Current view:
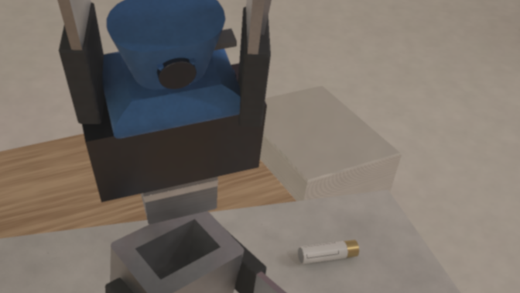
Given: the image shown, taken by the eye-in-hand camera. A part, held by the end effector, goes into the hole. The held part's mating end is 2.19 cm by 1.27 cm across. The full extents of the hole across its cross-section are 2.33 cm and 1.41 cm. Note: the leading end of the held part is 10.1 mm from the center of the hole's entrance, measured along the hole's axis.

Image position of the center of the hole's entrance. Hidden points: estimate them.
[178, 247]

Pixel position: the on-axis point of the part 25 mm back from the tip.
[175, 155]

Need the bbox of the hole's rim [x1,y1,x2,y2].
[134, 218, 220, 279]

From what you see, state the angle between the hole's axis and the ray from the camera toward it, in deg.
39°

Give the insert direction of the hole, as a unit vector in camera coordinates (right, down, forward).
[-0.15, 0.73, 0.67]

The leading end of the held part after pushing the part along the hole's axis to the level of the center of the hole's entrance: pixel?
[175, 221]

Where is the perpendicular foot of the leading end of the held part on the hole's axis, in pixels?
[181, 226]

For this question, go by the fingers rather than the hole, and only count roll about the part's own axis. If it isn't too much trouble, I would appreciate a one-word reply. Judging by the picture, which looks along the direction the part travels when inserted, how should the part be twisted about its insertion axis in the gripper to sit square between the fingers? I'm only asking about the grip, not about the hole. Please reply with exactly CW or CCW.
CW

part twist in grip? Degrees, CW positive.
-16°

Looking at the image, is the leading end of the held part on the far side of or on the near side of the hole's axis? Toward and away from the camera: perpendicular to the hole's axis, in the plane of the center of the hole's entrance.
far side

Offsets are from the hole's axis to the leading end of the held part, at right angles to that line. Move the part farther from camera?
No

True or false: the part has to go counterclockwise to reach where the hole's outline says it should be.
True.

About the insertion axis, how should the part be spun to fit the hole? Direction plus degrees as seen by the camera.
CCW 22°

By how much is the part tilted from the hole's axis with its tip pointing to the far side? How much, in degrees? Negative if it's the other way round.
13

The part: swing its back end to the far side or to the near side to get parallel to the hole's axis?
far side

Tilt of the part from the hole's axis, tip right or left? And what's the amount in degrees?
right, 6°

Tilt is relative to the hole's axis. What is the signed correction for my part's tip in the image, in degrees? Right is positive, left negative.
-6°

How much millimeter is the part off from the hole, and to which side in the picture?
2.0 mm to the left

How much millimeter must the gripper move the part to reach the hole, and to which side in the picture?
2.0 mm to the right
